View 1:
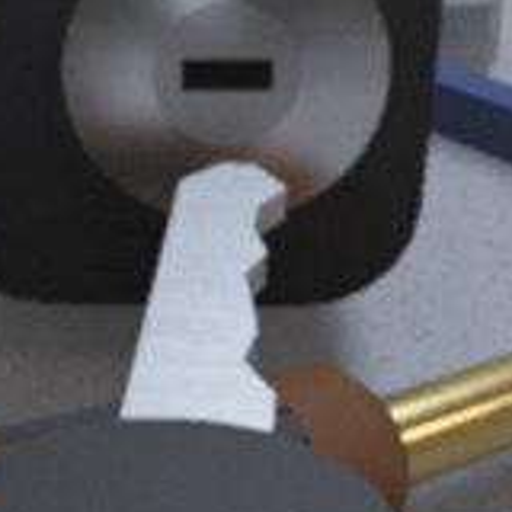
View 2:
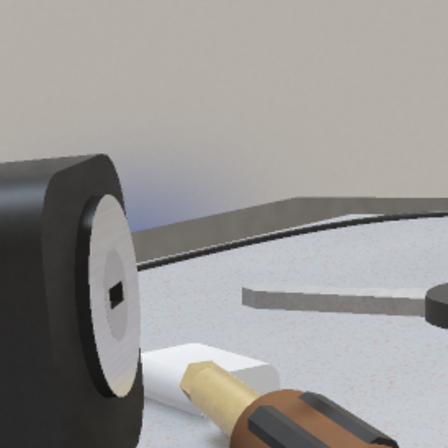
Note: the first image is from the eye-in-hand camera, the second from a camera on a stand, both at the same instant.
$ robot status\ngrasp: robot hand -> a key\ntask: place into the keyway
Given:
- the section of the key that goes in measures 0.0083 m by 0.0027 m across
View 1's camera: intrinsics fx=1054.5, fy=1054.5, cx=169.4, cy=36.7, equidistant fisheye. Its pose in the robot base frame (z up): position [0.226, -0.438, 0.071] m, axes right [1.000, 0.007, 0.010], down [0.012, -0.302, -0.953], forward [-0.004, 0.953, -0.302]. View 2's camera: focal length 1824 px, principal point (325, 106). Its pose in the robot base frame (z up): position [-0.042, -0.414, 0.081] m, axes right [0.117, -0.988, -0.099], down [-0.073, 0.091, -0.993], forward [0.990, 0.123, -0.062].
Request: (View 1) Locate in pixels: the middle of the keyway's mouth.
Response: (227, 75)
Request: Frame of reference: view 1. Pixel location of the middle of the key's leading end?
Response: (238, 179)
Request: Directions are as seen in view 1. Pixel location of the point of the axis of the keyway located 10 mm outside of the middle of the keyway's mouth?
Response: (232, 114)
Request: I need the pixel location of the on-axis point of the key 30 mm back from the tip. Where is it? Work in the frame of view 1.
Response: (192, 462)
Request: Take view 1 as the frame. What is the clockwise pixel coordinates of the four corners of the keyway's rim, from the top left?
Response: (180, 58), (274, 59), (272, 91), (180, 90)
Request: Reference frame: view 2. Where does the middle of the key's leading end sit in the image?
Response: (243, 294)
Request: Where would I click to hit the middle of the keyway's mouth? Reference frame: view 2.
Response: (116, 295)
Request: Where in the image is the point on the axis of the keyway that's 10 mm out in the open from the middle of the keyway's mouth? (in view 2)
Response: (179, 289)
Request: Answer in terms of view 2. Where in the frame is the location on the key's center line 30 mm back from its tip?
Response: (437, 303)
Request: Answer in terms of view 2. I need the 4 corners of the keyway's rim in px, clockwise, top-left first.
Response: (108, 289), (121, 280), (123, 300), (110, 310)
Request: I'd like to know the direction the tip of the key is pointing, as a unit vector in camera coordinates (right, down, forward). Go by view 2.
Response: [-0.97, -0.02, 0.24]
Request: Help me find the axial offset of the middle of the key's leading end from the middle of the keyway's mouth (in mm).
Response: 19.9 mm
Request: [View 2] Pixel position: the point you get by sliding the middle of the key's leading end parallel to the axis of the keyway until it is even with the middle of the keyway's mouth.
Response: (117, 304)
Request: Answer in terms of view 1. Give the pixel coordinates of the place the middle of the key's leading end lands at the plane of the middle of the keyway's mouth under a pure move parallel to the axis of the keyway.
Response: (227, 89)
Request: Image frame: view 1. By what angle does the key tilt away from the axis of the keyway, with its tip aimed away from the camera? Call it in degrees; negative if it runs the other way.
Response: -4.7
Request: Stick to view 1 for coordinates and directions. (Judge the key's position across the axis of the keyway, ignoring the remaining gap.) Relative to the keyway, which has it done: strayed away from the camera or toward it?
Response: away
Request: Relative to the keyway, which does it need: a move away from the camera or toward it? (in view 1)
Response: toward
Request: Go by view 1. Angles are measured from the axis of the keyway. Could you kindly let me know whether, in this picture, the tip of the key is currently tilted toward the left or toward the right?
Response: The tip is tilted toward the right.
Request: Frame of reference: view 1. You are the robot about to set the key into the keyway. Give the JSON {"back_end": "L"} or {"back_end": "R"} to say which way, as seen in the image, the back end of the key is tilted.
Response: {"back_end": "L"}
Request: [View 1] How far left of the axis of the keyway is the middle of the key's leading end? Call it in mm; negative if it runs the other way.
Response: 0.2
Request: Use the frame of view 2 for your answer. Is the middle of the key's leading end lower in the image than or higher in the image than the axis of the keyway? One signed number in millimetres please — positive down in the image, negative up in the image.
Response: 1.4
